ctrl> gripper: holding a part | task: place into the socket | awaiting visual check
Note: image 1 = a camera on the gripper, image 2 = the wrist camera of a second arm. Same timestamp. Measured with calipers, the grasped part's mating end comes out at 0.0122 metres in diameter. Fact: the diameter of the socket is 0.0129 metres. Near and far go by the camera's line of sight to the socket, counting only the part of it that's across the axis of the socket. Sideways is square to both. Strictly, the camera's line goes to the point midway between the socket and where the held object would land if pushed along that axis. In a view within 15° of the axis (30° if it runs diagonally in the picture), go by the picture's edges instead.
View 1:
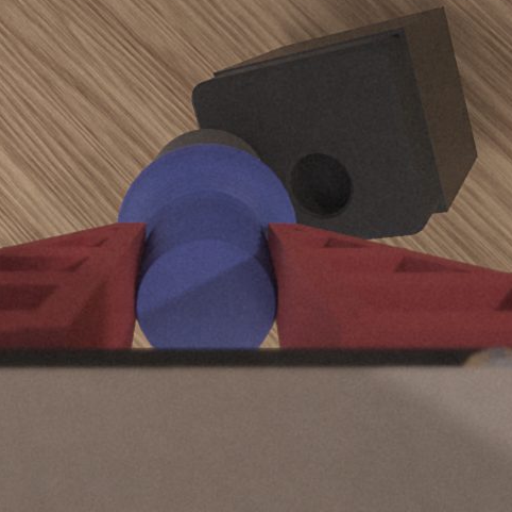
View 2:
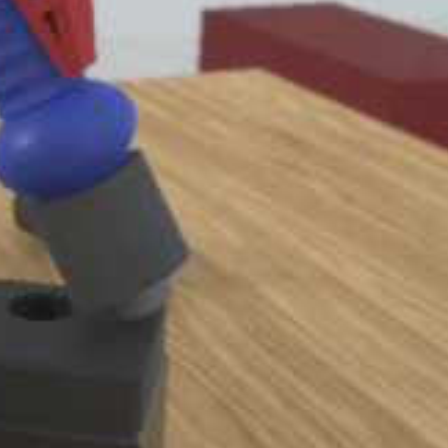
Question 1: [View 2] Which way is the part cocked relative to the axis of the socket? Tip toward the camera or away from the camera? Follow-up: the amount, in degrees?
Toward, 8°
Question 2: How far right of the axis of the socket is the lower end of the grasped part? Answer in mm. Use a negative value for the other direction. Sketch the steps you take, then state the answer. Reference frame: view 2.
Tip at (146, 305), socket at (41, 306)
Gap along the axis ≈ 5.0 mm
Pushed straight in, it lands at (145, 328)
Its miss has a component of 104.6 px right
Scale that way ≈ 5.1 px/mm
Offset = 104.6 / 5.1 = 20.5 mm
Answer: 20.5
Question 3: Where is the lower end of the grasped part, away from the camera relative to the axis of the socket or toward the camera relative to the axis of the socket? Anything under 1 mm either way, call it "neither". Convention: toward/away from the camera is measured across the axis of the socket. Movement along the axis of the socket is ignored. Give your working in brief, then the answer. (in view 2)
View 2: tip at (146, 305), socket at (41, 306)
View 1: tip at (207, 181), socket at (318, 185)
Let g be the gap along the axis, d the offset away from view 2's camera, and s the offset to the right in view 2
s ≈ 20.5 mm
In view 2 it looks 0.3 mm out along the axis: 0.91 g + 0.41 d - 0.02 s = 0.3
In view 1 it looks -16.0 mm across the axis (down is positive): 0.94 d - 0.35 s = -16.0
Solving: g = 5.0 mm, d = -9.4 mm
Answer: Toward
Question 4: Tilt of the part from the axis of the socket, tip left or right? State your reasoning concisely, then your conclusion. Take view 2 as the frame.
Tip at (146, 305)
50 mm back along its center line: (26, 64)
If it were straight, that would be at (159, 40)
The difference has a component of 132.3 px left
At about 5.69 px/mm, that's 132.3 / 5.69 = 23.3 mm
Its rear end leans asin(23.3 / 50) = 28° that way, so its tip points right
Answer: Right
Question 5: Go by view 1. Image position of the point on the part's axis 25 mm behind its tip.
(207, 214)
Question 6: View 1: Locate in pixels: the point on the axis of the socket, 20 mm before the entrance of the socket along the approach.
(280, 220)
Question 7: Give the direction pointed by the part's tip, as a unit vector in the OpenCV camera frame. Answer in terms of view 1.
[-0.03, -0.16, 0.99]
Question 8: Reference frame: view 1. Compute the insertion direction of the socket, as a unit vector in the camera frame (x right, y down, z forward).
[0.44, -0.24, 0.87]
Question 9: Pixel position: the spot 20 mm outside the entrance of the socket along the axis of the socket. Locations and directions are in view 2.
(41, 211)
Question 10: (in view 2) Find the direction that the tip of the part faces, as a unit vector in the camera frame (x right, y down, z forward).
[0.44, 0.85, 0.28]
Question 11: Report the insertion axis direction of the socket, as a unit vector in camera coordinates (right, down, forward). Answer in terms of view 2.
[-0.02, 0.90, 0.44]
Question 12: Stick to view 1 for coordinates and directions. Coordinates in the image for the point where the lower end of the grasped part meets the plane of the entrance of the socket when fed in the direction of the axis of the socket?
(218, 174)
